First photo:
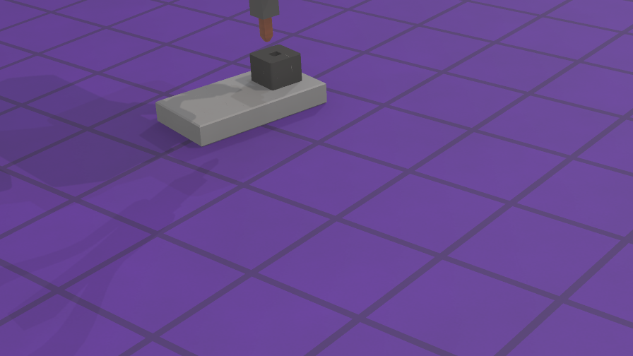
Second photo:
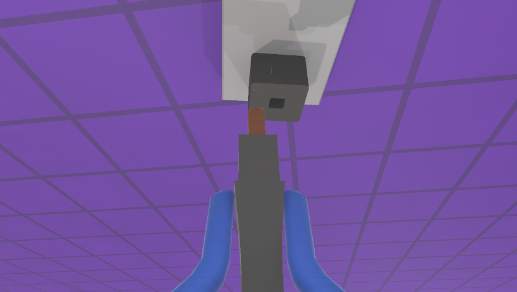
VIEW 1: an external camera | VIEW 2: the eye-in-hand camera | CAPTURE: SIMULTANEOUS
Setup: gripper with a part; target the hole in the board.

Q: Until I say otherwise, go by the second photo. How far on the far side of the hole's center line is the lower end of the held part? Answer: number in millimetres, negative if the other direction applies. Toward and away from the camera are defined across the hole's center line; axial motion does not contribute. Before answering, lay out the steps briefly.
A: The second photo: leading end at [255, 108], hole at [276, 103]
The first photo: leading end at [267, 41], hole at [275, 53]
Let g be the gap along the axis, d the offset away from the second photo's camera, and s the offset to the right in the second photo
s ≈ -6.5 mm
In the second photo it looks 1.2 mm out along the axis: 0.75 g + 0.66 d + 0.03 s = 1.2
In the first photo it looks -3.3 mm across the axis (right is positive): 0.74 d - 0.67 s = -3.3
Solving: g = 11.0 mm, d = -10.3 mm
=> -10.3
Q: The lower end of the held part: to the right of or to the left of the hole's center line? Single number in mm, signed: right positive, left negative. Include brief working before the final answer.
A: Leading end at [255, 108], hole at [276, 103]
Gap along the axis ≈ 10.9 mm
Pushed straight in, it lands at [255, 81]
Its miss has a component of 20.5 px left
Scale that way ≈ 3.17 px/mm
Offset = 20.5 / 3.17 = 6.5 mm
=> -6.5
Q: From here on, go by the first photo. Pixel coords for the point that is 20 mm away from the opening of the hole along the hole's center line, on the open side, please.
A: [272, 13]
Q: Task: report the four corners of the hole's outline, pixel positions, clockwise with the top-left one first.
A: [267, 53], [276, 51], [282, 53], [273, 56]
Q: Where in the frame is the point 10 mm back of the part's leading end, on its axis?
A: [265, 20]
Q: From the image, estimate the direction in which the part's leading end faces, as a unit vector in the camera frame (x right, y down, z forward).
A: [0.06, 0.90, 0.44]
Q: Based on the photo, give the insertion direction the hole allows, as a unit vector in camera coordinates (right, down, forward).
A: [0.04, 0.89, 0.46]
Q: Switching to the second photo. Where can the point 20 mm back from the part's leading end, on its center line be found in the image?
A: [257, 169]
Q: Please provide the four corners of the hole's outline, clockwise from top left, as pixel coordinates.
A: [270, 98], [285, 99], [283, 108], [268, 108]
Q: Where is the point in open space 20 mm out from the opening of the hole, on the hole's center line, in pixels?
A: [279, 154]
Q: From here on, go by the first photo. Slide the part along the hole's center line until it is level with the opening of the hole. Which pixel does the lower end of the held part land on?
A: [268, 63]
